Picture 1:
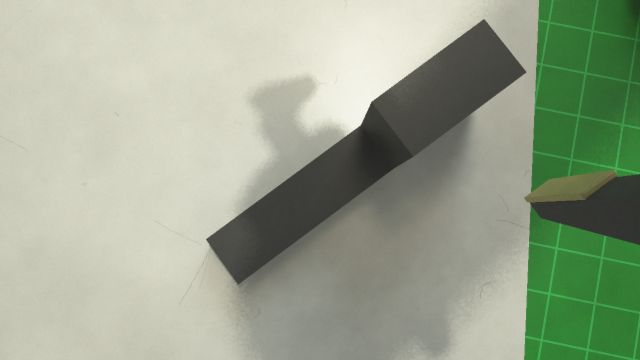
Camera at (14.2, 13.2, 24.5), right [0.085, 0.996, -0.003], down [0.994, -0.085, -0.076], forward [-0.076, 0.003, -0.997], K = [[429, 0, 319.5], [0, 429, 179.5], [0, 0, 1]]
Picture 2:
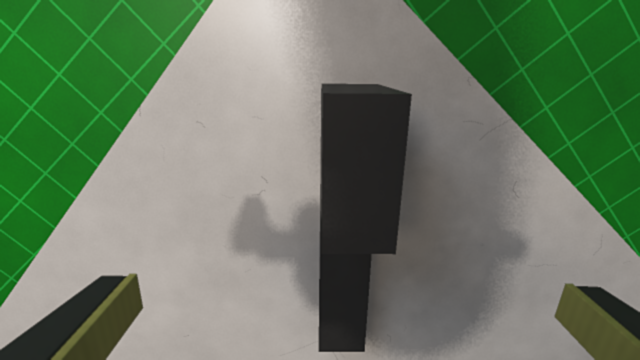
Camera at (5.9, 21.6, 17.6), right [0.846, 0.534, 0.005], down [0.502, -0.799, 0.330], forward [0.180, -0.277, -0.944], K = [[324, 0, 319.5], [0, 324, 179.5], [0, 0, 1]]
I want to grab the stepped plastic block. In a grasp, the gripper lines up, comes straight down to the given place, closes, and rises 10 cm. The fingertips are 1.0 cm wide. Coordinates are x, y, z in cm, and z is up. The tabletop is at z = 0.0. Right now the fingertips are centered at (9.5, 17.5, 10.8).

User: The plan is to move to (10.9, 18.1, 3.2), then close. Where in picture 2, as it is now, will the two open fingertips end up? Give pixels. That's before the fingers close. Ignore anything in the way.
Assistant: (258, 189) and (478, 195)

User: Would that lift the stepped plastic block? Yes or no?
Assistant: Yes

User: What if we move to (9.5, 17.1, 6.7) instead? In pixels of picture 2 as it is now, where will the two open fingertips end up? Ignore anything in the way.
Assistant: (195, 223) and (475, 230)

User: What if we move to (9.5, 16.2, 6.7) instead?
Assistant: (186, 241) and (460, 248)

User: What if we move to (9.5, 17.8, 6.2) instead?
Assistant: (207, 204) and (482, 211)

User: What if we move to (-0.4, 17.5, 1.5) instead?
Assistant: (44, 65) and (269, 73)
